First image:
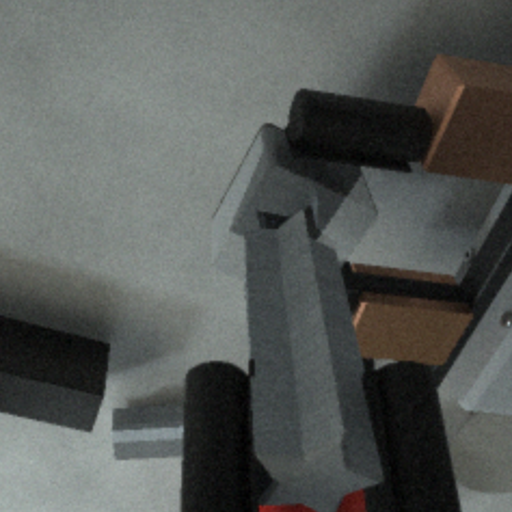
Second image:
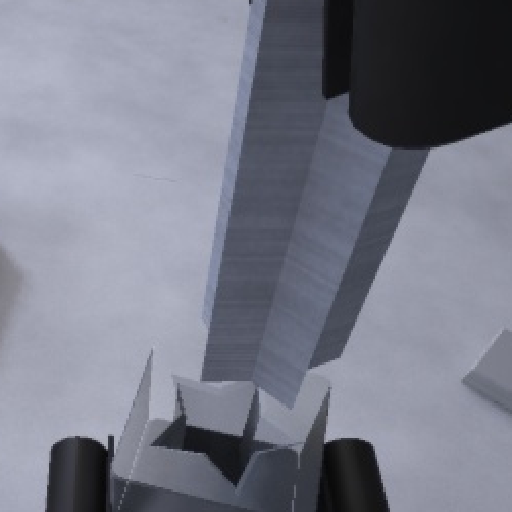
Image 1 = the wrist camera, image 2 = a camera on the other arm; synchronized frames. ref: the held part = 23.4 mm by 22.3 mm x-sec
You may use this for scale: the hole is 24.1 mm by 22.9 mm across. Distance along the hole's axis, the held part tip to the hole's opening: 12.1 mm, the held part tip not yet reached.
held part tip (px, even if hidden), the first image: (284, 250)
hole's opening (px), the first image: (292, 241)
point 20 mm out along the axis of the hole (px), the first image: (300, 285)
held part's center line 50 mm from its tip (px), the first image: (303, 390)
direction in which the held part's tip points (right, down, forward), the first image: [0.05, -0.69, 0.72]
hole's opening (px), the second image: (226, 423)
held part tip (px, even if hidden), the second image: (261, 356)
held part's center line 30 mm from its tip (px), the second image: (310, 182)
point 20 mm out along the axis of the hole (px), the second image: (245, 341)
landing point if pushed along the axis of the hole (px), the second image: (248, 403)
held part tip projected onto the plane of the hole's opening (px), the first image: (280, 224)

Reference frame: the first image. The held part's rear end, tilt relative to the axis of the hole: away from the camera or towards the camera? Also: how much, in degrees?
towards, 1°

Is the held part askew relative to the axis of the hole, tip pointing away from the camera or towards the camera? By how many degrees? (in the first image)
away, 1°

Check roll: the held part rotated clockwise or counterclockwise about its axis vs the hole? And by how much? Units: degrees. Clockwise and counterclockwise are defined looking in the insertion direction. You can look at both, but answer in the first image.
counterclockwise, 11°

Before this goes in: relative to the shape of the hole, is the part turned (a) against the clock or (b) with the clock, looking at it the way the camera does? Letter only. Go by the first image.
a

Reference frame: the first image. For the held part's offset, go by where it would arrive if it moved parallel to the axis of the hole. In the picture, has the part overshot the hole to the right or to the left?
It has overshot to the left.

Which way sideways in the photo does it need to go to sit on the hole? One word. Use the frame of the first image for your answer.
right

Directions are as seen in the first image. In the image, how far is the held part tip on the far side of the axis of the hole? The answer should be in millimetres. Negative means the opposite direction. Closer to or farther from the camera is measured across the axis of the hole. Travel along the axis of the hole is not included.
-5.8

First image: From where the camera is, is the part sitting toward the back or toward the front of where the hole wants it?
front
